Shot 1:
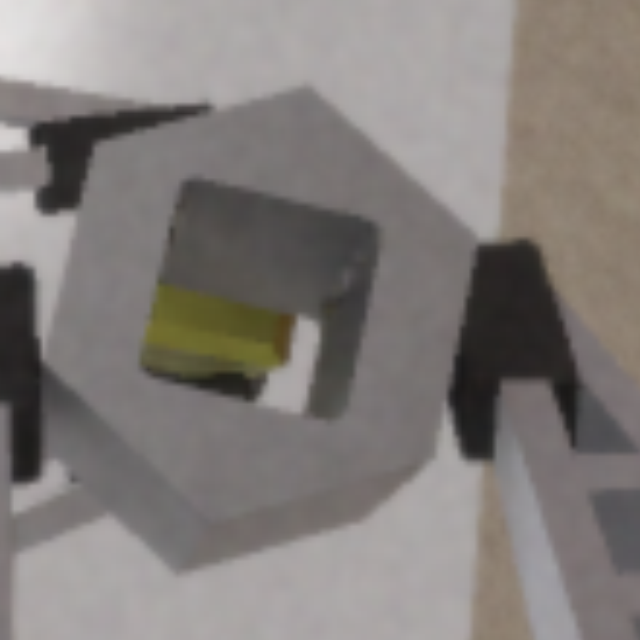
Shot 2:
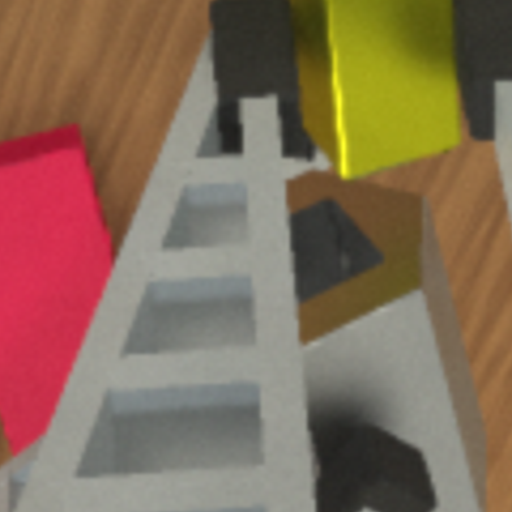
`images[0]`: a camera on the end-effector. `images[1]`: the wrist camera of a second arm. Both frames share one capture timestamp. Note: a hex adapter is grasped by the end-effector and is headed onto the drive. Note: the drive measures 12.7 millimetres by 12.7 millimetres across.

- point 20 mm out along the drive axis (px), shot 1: [255, 252]
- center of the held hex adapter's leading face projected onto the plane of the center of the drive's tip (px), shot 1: [204, 390]
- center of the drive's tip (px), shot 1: [225, 274]

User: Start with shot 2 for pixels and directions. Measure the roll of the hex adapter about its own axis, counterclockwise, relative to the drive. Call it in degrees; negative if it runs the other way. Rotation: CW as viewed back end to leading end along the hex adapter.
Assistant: -3
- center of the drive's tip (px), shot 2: [378, 141]

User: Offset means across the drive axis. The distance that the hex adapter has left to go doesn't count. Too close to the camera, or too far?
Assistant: Too close.

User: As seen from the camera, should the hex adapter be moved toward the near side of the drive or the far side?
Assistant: far
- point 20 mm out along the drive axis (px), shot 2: [393, 306]
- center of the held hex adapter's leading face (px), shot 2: [300, 255]
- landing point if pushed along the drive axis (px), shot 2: [290, 167]
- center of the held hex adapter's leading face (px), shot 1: [218, 386]
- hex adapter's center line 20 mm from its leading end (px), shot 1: [244, 332]
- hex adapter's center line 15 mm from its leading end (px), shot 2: [334, 371]

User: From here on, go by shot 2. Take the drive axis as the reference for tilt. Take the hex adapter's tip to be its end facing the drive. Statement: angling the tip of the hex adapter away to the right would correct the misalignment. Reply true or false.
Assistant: true

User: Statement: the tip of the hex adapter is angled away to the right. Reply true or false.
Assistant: false
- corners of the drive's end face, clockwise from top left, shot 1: [171, 196], [302, 222], [279, 353], [147, 327]
